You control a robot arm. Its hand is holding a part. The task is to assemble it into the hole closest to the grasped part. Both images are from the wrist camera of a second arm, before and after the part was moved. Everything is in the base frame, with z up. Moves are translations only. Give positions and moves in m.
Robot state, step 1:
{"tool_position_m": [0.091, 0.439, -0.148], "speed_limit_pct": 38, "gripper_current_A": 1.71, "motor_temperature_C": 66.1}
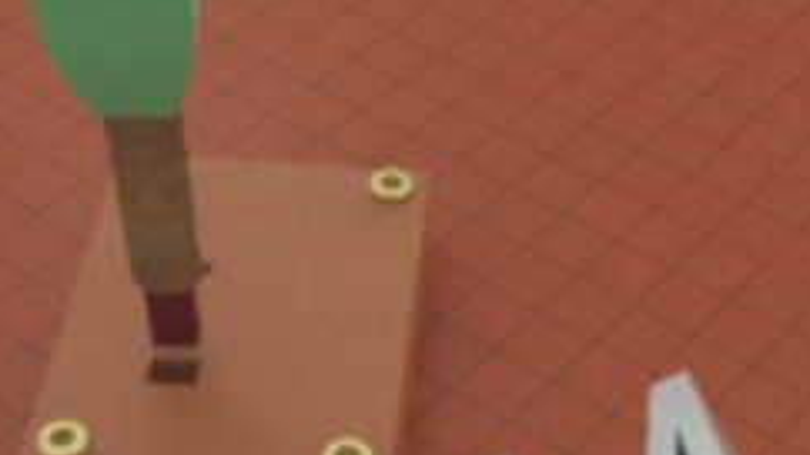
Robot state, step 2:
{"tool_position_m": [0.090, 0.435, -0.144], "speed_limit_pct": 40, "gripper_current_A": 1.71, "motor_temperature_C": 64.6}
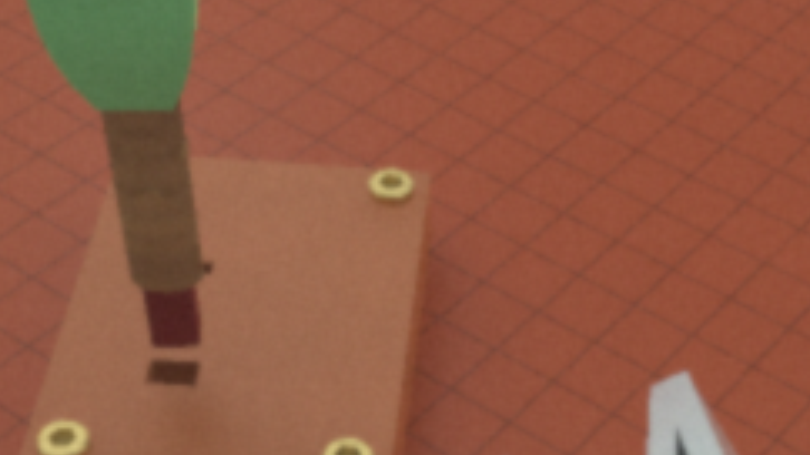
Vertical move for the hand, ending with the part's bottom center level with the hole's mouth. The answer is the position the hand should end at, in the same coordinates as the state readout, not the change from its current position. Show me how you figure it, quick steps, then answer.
Now at [0.090, 0.435, -0.144]
Move by [0.000, 0.000, -0.007]
x: 0.090 + 0.000 = 0.090
y: 0.435 + 0.000 = 0.435
z: -0.144 - 0.007 = -0.151
Answer: [0.090, 0.435, -0.151]

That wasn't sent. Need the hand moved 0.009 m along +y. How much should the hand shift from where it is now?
[0.000, 0.009, 0.000]

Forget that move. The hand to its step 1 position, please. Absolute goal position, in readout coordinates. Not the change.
[0.091, 0.439, -0.148]
